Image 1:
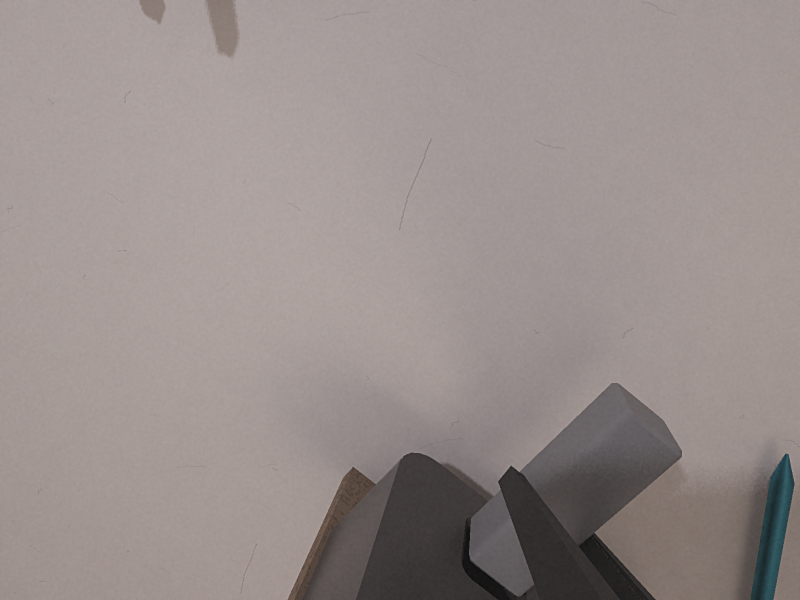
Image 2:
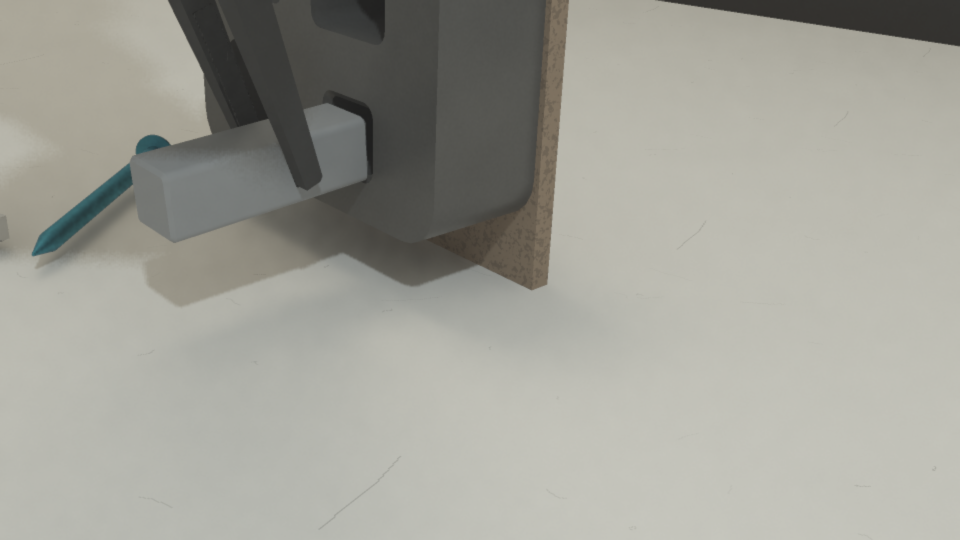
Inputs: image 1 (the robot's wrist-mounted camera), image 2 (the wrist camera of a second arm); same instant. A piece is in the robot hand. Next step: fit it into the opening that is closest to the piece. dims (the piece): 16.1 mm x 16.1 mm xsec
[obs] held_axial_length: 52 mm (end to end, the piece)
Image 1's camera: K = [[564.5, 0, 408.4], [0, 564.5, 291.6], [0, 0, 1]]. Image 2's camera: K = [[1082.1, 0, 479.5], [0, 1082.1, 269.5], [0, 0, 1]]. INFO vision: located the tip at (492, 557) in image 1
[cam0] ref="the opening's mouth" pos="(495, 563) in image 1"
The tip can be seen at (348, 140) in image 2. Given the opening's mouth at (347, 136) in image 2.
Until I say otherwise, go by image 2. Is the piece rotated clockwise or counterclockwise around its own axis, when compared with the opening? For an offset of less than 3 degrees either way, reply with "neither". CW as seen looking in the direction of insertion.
neither
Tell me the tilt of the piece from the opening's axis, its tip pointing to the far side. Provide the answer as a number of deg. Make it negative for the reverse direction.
-1
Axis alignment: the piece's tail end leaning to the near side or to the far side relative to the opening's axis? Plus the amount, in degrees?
far side, 1 degree
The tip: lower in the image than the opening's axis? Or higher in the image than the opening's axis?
lower
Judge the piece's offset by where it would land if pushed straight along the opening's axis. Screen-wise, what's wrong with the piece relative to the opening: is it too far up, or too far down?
It's too far down on the screen.
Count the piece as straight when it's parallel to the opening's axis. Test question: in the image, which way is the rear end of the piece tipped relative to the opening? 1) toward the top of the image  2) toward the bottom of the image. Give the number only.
2
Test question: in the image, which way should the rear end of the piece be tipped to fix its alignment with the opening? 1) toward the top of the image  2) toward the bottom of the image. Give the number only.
1
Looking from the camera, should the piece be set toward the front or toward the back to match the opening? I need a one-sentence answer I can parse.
It should be set toward the back.
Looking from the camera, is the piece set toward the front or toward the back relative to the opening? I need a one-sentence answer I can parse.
It is set toward the front.
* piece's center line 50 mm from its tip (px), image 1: (640, 422)
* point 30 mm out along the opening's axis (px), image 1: (581, 491)
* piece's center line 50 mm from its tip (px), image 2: (159, 197)
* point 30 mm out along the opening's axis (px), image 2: (239, 160)
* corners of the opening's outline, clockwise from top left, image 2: (326, 95), (368, 111), (368, 178), (327, 160)
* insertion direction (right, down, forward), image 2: [0.73, -0.26, 0.63]
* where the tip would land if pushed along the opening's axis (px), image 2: (350, 140)
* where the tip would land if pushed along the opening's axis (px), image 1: (491, 558)
